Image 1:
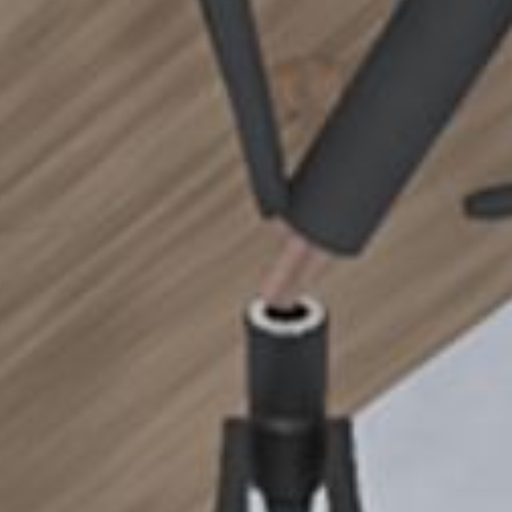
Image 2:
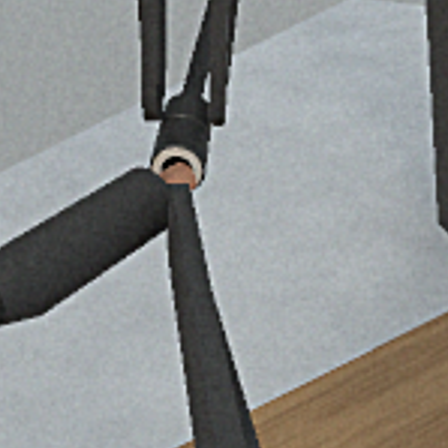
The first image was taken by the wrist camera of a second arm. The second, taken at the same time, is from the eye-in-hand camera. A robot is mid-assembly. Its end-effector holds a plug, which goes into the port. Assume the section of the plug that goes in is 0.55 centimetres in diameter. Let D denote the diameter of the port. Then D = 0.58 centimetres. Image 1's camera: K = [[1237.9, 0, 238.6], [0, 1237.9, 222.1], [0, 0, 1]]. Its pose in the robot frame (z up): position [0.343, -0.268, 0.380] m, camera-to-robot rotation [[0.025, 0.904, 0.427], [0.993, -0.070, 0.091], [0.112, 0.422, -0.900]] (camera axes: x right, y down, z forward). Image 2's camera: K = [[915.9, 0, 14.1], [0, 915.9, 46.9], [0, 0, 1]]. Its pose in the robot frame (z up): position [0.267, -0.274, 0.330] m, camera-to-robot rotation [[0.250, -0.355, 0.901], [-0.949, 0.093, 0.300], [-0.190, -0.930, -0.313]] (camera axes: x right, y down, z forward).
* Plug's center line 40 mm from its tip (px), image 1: x=456, y=12
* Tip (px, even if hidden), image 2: x=186, y=175
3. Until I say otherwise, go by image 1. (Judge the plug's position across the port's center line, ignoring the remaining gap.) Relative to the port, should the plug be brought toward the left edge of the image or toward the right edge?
It should be brought toward the right edge.
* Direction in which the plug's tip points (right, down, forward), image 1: [-0.48, 0.78, 0.40]
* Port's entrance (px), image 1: x=286, y=312
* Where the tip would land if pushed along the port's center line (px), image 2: x=187, y=170
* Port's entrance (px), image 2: x=177, y=170
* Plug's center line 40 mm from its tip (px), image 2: x=31, y=274
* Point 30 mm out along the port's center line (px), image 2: x=158, y=262
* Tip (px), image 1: x=271, y=298
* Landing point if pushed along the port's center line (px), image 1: x=271, y=312
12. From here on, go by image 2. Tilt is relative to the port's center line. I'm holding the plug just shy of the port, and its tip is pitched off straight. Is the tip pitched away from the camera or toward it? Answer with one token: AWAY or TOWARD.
TOWARD
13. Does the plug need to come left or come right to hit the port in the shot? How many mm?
Left, 1.7 mm
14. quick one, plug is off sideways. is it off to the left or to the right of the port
to the right
